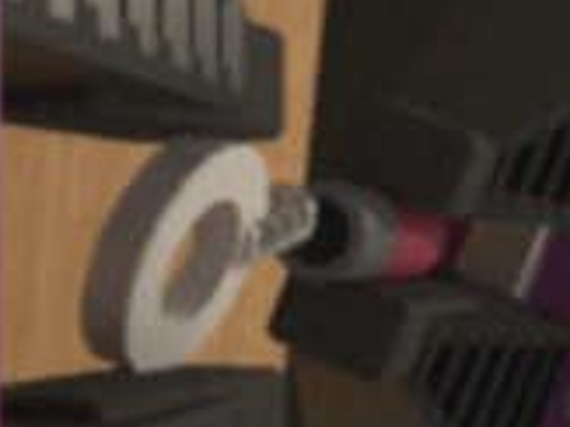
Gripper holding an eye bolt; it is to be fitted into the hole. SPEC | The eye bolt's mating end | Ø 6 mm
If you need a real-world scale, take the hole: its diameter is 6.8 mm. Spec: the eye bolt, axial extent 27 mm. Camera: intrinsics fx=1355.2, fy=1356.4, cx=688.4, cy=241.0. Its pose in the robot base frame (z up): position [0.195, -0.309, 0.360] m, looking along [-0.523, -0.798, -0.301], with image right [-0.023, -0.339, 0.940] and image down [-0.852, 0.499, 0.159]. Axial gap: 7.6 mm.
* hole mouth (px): [317, 231]
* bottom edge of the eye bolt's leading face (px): [287, 245]
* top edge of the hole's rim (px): [318, 196]
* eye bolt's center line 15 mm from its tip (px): [200, 246]
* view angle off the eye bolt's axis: 28°
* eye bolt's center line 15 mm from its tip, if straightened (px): [201, 208]
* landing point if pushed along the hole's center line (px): [321, 215]
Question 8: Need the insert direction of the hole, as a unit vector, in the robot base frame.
[-0.53, -0.84, -0.15]
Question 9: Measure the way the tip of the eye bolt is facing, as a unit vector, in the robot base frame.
[-0.34, -0.93, -0.16]
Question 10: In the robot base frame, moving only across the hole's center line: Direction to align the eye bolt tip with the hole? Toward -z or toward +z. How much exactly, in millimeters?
0 mm
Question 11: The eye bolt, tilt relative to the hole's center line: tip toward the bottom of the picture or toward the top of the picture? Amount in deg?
12° up
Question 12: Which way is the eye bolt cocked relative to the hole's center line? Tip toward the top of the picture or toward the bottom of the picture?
up
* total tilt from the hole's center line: 12°
